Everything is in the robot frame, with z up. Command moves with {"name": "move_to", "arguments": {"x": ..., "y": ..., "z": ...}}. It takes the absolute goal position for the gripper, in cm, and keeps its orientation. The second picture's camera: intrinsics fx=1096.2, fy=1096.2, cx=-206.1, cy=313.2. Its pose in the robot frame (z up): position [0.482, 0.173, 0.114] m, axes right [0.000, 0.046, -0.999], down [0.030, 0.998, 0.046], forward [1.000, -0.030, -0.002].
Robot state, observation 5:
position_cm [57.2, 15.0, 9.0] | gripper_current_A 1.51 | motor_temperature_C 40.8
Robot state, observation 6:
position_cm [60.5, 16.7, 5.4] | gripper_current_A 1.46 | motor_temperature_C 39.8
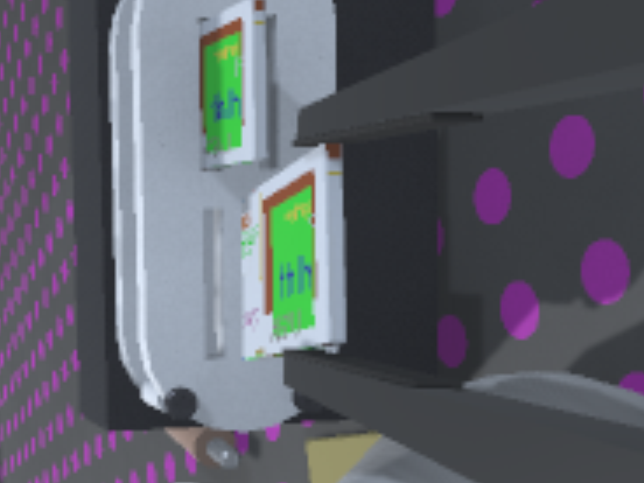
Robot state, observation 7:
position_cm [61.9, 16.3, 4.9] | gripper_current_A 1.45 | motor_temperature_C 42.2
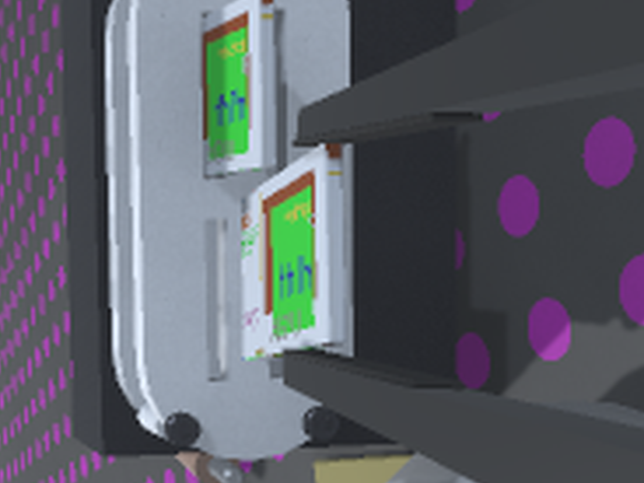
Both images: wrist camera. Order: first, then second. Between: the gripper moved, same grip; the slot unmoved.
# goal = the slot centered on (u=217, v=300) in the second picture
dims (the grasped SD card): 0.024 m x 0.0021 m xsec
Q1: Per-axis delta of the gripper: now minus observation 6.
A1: [1.4, -0.4, -0.5]
